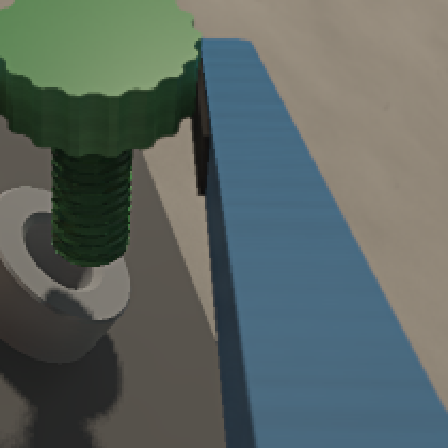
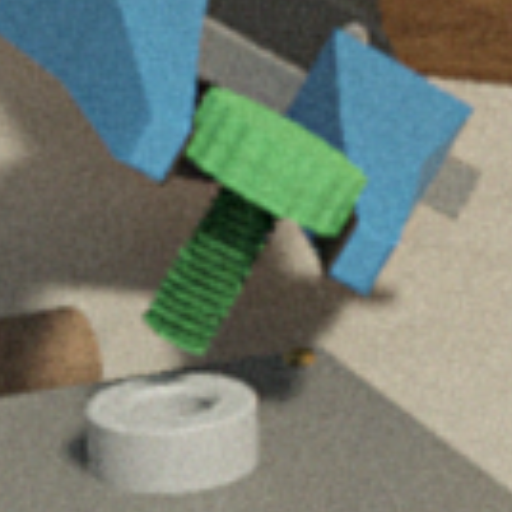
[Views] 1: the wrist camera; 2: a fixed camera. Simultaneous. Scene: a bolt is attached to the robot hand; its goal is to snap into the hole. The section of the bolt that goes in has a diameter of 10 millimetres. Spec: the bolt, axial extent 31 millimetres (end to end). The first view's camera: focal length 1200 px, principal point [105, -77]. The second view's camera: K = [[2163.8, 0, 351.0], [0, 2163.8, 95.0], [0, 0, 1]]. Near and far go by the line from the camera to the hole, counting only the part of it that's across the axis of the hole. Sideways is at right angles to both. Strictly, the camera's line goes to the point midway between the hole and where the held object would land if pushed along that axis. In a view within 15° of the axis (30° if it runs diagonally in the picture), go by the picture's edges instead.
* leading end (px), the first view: [90, 240]
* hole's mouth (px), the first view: [63, 250]
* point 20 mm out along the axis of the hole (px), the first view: [151, 148]
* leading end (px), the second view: [172, 334]
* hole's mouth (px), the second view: [170, 400]
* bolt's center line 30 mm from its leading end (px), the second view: [286, 141]
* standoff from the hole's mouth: 7 mm
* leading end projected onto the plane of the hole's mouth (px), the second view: [175, 387]
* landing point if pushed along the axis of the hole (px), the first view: [58, 277]
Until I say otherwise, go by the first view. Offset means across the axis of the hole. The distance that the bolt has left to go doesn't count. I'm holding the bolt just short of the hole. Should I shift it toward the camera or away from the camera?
I should shift it away from the camera.
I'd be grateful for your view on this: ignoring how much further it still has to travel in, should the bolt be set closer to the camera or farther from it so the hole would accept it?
farther
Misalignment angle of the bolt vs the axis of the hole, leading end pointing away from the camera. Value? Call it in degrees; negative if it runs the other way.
17
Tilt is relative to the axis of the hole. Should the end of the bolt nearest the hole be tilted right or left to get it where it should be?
left
